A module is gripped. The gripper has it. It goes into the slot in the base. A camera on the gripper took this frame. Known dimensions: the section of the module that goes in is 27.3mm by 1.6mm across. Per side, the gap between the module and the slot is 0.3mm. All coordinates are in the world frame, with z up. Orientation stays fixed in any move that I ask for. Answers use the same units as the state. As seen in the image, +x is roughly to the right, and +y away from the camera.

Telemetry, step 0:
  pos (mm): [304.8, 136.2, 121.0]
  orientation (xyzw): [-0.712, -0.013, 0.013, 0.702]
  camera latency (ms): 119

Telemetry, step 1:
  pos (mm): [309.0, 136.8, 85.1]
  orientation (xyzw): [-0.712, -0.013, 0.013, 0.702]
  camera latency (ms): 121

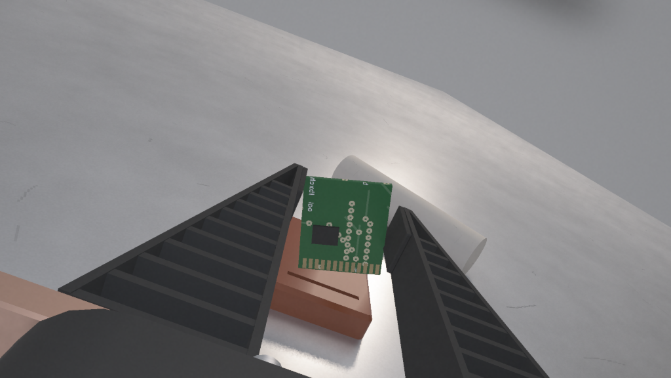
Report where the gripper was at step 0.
[304.8, 136.2, 121.0]
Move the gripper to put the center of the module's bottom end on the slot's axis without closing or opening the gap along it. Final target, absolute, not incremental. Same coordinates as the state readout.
[308.1, 148.1, 85.1]
